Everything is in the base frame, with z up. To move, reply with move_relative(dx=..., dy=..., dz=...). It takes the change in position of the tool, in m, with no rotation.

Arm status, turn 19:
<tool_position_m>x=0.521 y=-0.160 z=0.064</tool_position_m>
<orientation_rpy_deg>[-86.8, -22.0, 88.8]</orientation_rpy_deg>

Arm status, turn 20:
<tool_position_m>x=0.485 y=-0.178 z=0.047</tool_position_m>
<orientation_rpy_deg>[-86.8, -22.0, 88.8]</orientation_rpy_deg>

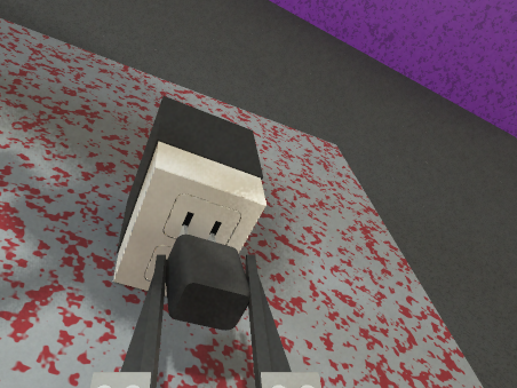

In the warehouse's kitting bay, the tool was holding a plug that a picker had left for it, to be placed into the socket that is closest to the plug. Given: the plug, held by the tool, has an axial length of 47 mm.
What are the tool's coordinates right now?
x=0.485 y=-0.178 z=0.047

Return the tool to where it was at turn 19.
move_relative(dx=0.036, dy=0.018, dz=0.017)
